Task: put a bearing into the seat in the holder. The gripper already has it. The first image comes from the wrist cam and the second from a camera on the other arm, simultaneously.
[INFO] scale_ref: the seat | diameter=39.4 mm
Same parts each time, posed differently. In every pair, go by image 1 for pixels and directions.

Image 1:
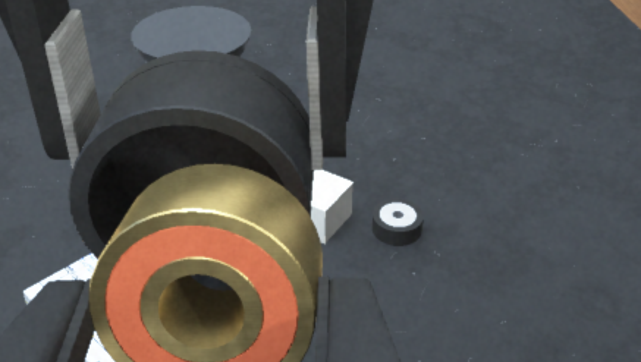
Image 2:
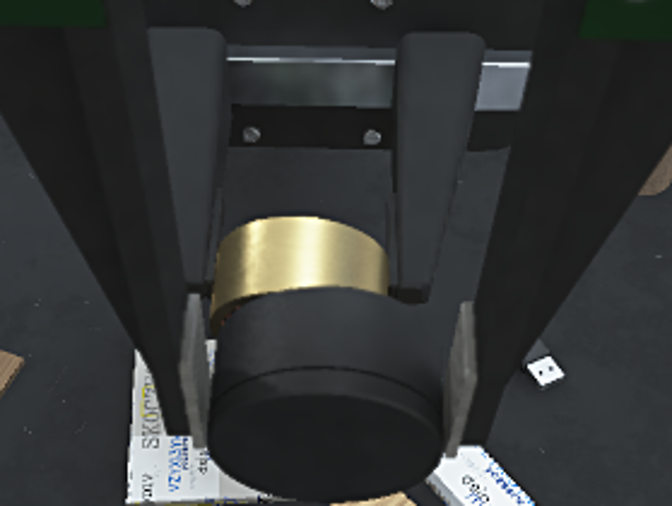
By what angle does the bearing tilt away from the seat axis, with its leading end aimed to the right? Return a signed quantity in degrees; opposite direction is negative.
4
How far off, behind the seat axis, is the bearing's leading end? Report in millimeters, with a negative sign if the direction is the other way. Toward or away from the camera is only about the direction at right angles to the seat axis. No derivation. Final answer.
2
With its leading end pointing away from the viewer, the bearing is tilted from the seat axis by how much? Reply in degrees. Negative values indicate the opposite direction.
8
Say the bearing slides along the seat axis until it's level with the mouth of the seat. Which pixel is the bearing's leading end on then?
(226, 230)
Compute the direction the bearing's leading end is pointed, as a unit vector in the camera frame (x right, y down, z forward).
[0.05, -0.33, 0.94]
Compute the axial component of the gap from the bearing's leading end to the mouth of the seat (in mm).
8 mm

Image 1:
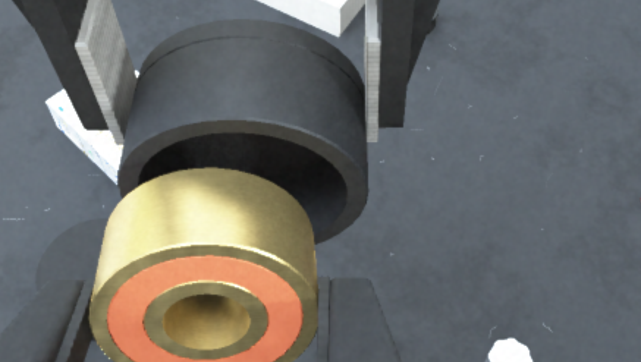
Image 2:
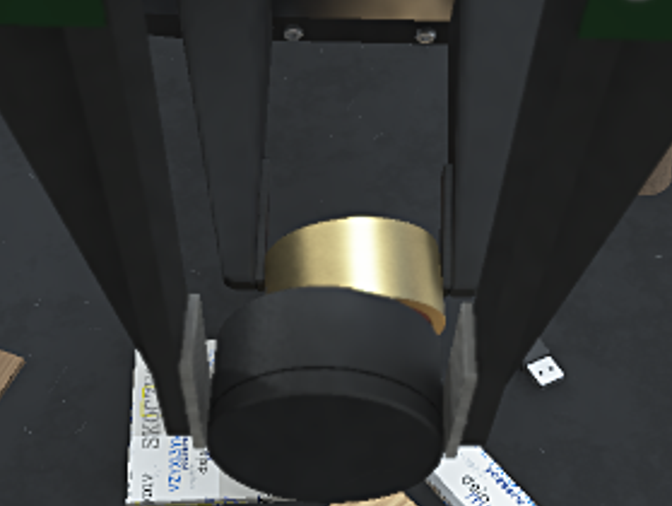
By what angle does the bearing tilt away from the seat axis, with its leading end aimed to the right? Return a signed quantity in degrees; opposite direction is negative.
-3
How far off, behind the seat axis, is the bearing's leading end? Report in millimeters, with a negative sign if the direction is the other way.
5
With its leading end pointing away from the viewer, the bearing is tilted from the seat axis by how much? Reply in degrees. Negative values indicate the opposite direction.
15
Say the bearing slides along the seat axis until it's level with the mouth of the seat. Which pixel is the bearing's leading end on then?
(215, 206)
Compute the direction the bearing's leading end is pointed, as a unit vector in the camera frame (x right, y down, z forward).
[-0.09, -0.59, 0.81]
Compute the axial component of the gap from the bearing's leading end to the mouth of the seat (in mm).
9 mm

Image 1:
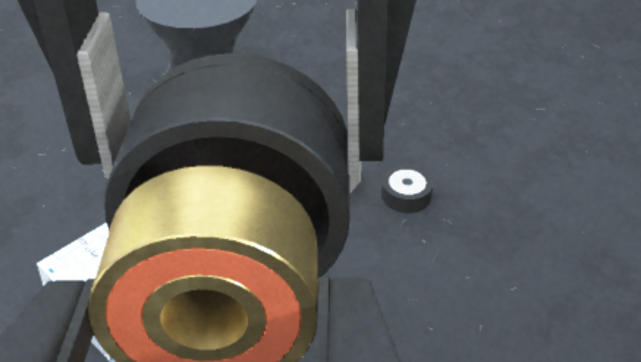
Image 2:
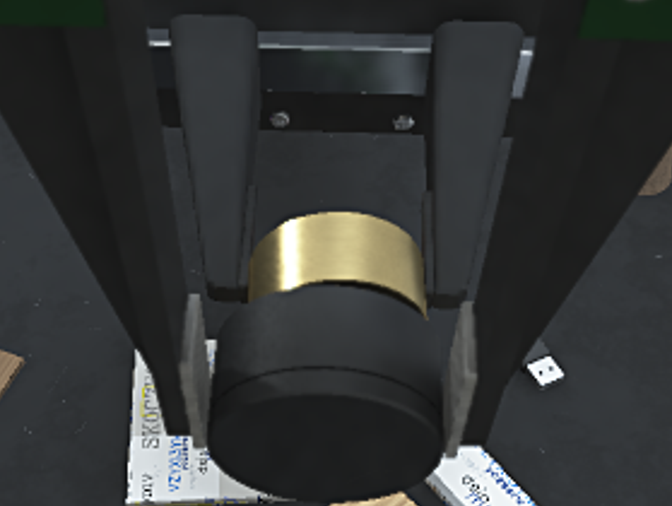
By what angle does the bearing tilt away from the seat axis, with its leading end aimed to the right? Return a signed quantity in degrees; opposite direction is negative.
-2
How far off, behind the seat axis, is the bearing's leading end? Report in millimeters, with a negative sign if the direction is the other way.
2
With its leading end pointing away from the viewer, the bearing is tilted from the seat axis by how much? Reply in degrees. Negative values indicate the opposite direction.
1
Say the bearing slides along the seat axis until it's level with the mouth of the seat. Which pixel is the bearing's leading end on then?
(218, 226)
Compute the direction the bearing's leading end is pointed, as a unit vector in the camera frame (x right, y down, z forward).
[-0.04, -0.53, 0.85]
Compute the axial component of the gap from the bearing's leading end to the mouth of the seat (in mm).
6 mm

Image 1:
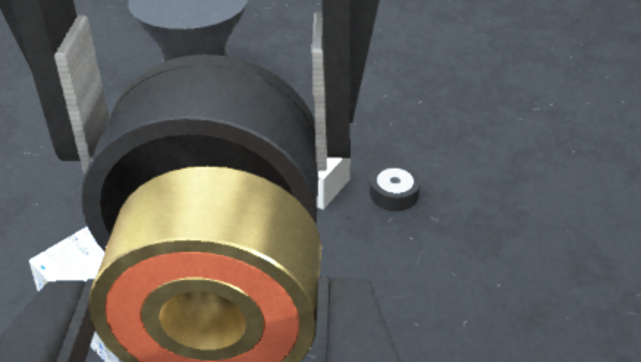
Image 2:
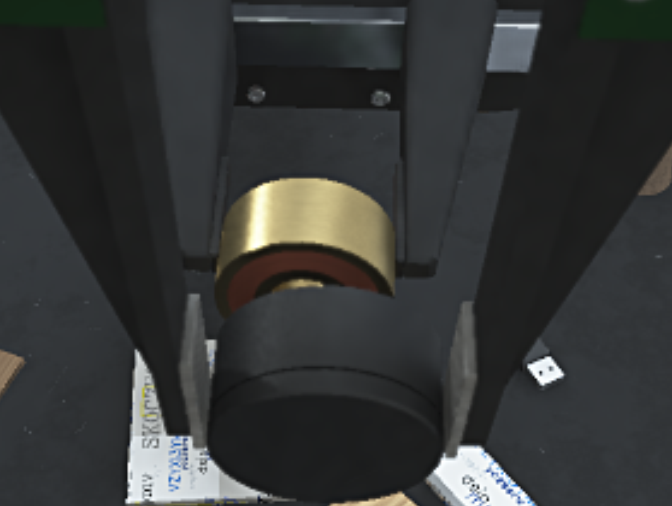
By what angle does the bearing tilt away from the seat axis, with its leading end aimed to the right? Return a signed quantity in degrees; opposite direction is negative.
1
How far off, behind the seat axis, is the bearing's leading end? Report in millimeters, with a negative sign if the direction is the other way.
-3
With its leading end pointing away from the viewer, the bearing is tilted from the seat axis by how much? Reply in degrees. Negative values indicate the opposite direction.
-2
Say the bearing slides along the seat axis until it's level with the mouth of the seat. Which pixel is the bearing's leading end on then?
(226, 206)
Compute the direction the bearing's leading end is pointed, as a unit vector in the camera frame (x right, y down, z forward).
[0.03, -0.56, 0.83]
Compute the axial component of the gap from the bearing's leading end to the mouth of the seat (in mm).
11 mm

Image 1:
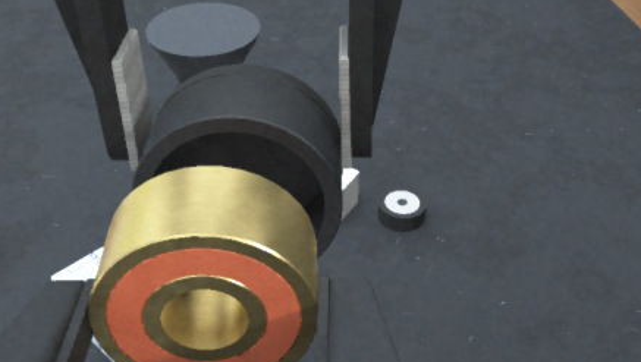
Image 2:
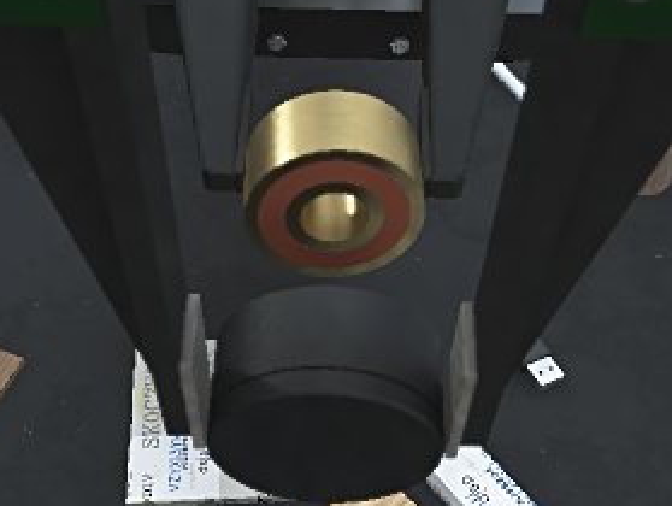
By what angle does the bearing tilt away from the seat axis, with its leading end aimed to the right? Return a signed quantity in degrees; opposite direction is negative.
-4
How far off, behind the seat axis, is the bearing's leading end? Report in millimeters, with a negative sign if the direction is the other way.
-11
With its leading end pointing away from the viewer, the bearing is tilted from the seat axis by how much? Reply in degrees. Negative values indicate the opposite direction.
-2
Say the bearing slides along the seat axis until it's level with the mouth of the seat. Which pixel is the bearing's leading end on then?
(231, 165)
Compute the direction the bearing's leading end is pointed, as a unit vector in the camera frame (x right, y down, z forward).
[-0.05, -0.53, 0.85]
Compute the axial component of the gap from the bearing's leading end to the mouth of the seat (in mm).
27 mm
